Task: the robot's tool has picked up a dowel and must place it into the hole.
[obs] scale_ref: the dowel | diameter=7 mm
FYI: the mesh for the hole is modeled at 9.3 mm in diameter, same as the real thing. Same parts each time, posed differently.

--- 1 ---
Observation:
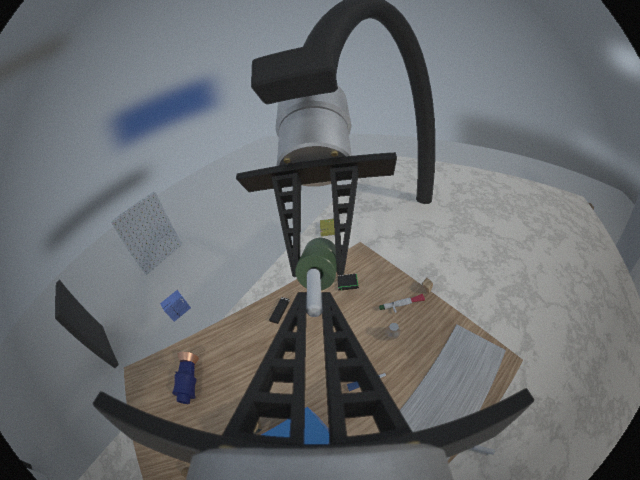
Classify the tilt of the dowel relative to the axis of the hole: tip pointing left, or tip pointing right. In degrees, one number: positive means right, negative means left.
-9
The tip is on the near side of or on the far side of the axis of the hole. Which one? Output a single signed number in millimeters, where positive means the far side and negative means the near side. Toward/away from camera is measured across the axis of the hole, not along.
-5
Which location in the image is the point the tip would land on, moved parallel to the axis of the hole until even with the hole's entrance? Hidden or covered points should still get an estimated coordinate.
(315, 266)
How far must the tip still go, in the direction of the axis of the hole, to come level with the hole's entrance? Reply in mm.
8 mm

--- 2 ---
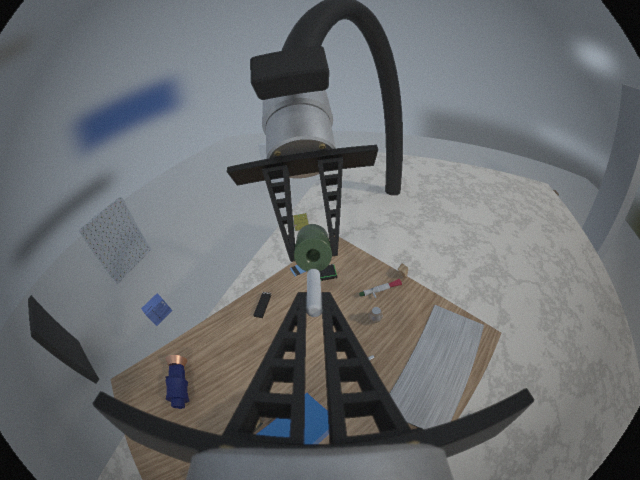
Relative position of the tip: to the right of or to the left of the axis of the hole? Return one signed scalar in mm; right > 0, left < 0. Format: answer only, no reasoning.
0
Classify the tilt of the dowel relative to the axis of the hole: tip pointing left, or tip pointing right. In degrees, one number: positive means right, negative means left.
0
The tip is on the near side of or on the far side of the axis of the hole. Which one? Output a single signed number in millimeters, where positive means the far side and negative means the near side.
0
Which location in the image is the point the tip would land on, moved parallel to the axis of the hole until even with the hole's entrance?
(313, 256)
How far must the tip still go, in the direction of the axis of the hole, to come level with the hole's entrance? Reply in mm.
22 mm

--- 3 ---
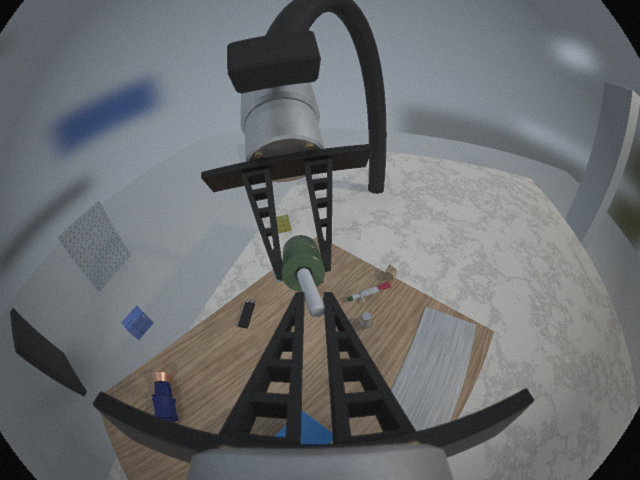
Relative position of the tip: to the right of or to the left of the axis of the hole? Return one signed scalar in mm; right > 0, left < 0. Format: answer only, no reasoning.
0
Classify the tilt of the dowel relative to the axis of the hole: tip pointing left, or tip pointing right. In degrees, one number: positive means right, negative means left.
-7
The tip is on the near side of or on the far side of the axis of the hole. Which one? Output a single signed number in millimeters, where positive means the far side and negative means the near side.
-2
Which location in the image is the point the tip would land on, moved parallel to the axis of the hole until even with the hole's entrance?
(303, 271)
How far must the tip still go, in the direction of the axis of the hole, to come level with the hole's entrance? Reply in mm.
1 mm

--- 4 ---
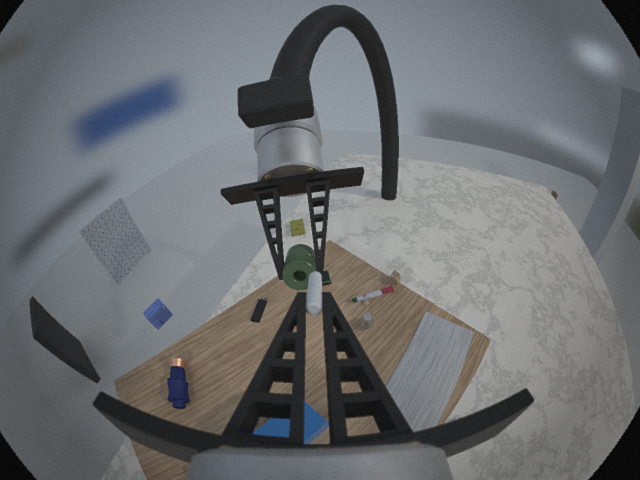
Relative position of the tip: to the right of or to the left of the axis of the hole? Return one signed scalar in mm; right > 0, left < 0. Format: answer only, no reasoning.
10
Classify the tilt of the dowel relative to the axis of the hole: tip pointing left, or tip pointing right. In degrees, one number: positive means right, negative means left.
3
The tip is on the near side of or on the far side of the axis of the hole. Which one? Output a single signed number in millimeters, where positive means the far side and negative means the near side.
-18
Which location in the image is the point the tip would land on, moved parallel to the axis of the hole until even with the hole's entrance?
(314, 254)
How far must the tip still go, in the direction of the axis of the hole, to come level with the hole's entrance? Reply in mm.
29 mm

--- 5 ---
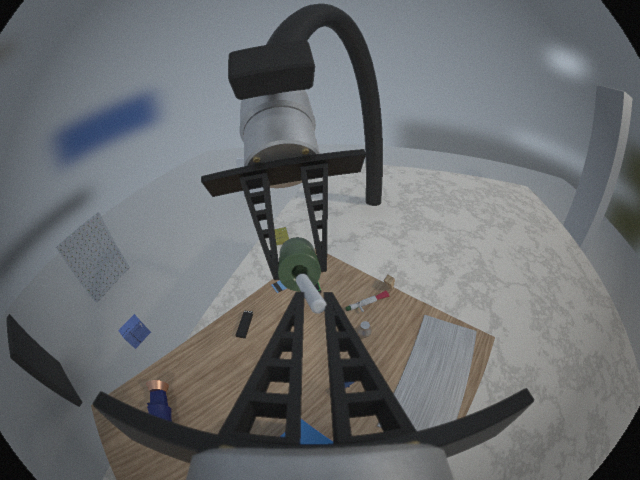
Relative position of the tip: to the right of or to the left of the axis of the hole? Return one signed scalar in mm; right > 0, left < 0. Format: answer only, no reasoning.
1
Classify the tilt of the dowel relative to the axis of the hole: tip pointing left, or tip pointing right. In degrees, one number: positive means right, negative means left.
-10
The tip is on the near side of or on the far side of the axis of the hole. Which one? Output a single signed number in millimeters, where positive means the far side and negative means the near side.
2
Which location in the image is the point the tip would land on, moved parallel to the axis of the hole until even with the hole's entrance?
(301, 276)
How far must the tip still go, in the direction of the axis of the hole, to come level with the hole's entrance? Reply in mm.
3 mm

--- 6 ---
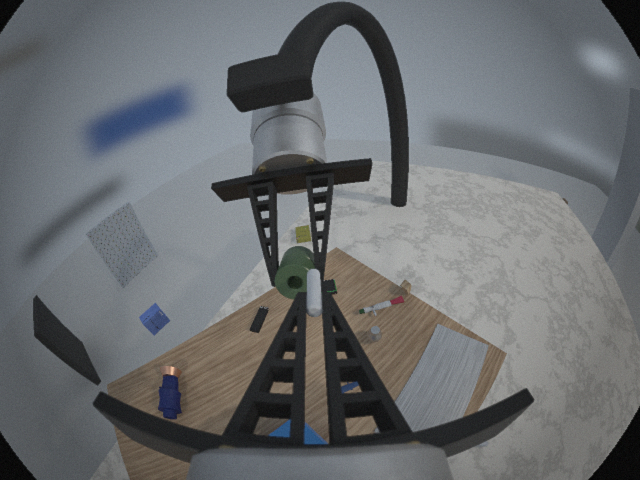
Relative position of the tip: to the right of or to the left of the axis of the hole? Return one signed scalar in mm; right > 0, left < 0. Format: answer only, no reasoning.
10
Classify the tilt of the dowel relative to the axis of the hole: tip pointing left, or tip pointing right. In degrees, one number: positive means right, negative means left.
-3
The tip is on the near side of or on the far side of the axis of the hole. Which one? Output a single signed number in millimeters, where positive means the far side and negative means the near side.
-11
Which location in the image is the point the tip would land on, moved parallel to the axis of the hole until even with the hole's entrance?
(313, 269)
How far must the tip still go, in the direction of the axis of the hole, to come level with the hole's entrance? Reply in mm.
4 mm
